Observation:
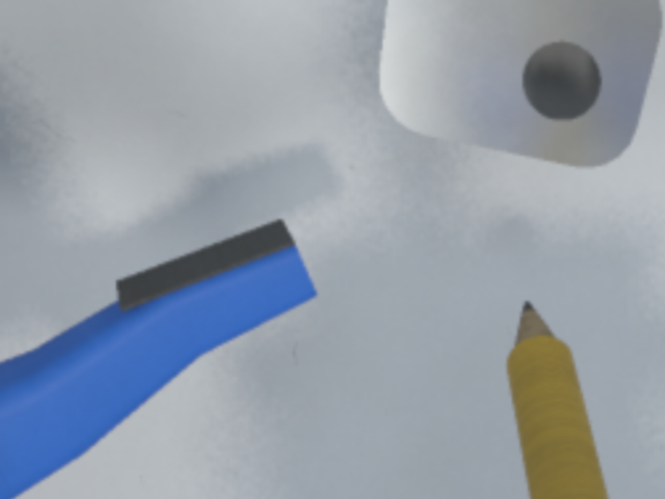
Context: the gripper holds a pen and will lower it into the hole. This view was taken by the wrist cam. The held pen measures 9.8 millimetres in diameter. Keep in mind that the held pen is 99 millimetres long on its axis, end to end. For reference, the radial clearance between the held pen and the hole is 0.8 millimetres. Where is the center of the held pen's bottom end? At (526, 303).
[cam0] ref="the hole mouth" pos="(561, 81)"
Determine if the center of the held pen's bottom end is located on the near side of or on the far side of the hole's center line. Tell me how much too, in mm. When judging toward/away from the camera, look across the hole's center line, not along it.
31 mm to the far side
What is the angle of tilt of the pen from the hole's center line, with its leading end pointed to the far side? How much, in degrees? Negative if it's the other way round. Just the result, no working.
-7
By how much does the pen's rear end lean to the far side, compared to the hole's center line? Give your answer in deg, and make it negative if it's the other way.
7
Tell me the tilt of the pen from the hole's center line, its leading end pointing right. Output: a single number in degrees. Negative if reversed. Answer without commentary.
-7
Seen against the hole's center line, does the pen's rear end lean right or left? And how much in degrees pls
7° right
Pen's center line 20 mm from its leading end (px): (544, 385)
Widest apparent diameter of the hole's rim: 80 px
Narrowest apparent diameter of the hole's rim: 78 px
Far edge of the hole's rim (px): (562, 120)
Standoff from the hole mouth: 9 mm
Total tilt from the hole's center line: 10°
